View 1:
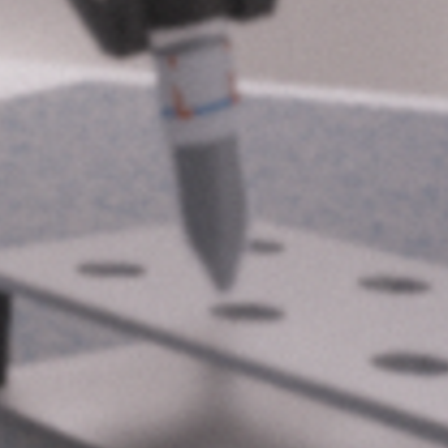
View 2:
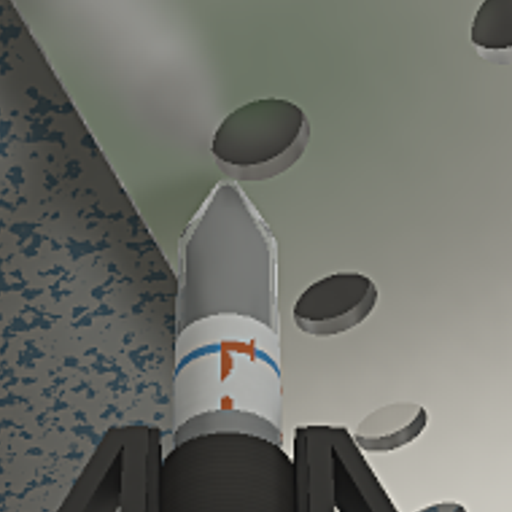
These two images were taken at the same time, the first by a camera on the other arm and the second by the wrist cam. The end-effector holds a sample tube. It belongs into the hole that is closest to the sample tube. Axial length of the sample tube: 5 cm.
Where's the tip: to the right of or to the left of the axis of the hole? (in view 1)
left
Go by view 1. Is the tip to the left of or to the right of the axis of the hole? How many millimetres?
left, 3.2 mm
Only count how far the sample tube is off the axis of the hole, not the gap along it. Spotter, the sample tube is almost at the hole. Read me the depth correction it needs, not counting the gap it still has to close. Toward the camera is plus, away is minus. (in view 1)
-4.5 mm
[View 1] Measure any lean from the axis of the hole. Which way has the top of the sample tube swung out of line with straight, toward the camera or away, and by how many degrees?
Toward the camera, 5.9°
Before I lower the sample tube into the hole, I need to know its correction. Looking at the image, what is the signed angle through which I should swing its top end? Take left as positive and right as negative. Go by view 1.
-12.8°
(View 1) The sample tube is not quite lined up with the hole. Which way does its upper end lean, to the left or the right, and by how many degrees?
To the left, 12.8°
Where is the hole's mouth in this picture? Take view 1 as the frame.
[246, 312]
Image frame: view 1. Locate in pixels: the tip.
[226, 295]
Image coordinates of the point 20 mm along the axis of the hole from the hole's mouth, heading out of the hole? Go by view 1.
[262, 176]
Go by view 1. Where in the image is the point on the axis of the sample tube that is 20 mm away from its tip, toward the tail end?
[207, 162]
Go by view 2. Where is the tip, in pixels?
[227, 188]
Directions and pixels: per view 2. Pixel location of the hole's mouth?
[261, 141]
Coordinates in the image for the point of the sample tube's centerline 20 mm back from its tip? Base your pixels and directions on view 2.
[227, 319]
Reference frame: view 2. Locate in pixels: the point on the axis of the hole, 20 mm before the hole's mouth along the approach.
[310, 264]
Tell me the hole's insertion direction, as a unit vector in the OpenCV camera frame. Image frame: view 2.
[-0.24, -0.80, 0.55]
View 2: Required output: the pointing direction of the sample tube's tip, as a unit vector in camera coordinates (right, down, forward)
[0.00, -0.82, 0.57]
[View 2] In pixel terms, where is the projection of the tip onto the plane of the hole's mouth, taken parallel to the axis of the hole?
[219, 167]
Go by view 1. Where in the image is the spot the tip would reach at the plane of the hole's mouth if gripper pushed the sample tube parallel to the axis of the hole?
[223, 318]
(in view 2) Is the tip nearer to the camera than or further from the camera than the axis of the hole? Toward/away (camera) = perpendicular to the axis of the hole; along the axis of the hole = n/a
further
